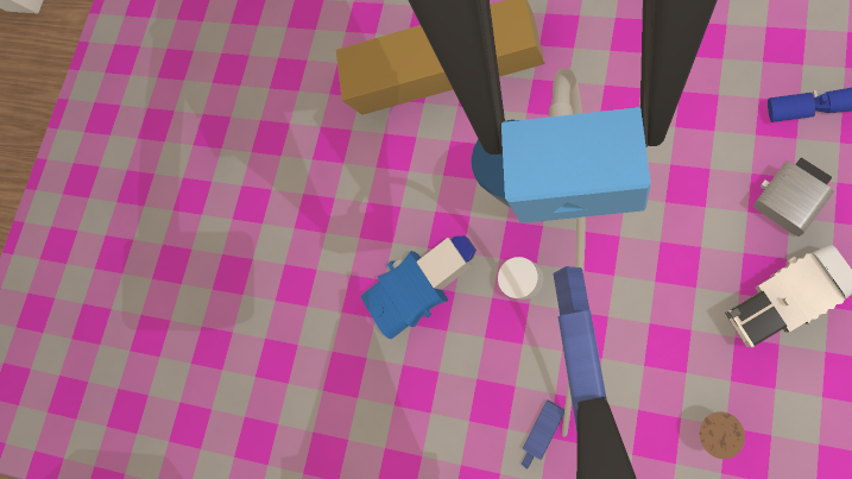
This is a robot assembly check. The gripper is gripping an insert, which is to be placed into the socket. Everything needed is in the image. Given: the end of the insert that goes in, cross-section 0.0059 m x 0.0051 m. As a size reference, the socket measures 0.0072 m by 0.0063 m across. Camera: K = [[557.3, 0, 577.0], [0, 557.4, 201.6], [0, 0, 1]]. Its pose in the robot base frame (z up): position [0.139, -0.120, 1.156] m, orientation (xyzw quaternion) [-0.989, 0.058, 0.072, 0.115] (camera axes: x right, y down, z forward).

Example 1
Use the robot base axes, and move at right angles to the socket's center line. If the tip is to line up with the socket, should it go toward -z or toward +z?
+z
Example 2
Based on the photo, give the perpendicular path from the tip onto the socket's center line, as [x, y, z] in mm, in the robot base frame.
[1.8, 0.1, 2.2]
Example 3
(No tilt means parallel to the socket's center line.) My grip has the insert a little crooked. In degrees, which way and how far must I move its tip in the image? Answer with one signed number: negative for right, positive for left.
-5.0°
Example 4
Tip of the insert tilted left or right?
Left
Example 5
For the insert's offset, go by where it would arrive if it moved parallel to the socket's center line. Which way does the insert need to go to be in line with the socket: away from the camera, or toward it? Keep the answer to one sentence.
It needs to go toward the camera.
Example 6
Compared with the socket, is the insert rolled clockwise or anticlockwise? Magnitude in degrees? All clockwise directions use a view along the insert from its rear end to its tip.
clockwise, 1.8°
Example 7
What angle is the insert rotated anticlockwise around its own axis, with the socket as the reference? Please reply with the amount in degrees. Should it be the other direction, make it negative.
-1.8
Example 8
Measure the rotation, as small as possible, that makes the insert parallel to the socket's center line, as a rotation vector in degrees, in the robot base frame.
[-2, 0, -5]
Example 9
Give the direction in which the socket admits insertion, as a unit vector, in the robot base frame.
[0.00, 1.00, -0.07]
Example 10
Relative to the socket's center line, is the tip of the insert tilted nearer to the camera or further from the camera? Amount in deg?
nearer, 0.9°
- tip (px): [567, 268]
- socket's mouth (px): [569, 208]
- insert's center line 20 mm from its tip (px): [585, 374]
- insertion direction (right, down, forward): [-0.09, -0.95, 0.30]
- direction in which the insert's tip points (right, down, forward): [-0.17, -0.94, 0.28]
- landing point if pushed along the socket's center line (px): [562, 212]
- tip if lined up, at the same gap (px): [574, 265]
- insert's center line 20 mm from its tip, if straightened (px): [576, 376]
